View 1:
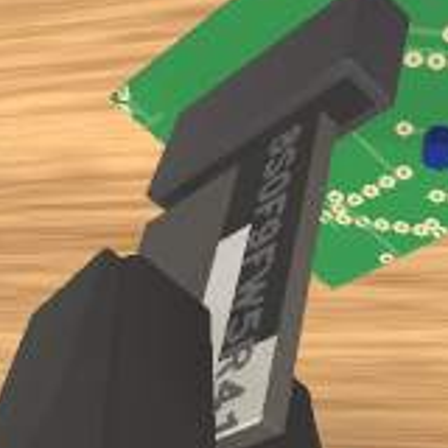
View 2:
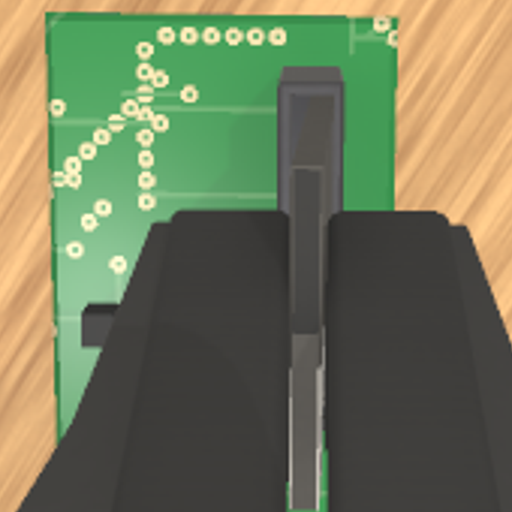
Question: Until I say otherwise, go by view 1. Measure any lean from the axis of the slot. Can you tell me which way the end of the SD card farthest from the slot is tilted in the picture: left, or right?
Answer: Right

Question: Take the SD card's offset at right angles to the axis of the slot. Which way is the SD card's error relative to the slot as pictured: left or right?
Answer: Left
